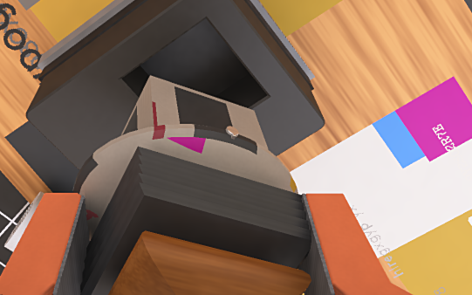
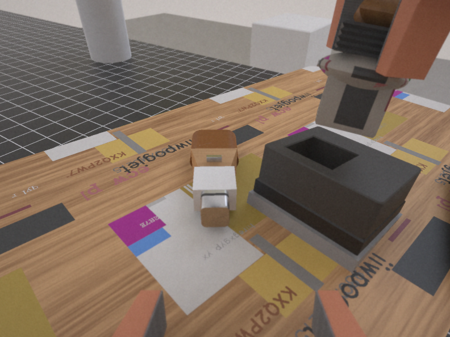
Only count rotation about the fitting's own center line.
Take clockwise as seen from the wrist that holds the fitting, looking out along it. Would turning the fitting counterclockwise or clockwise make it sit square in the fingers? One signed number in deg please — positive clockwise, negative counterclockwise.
-25

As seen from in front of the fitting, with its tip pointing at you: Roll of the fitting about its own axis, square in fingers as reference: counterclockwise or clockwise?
Counterclockwise

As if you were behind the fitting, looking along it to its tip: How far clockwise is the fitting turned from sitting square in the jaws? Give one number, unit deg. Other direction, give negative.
+25

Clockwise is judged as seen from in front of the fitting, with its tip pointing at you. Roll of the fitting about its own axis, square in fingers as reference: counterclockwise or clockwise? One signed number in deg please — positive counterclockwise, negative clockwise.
+25

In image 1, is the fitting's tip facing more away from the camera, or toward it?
Away
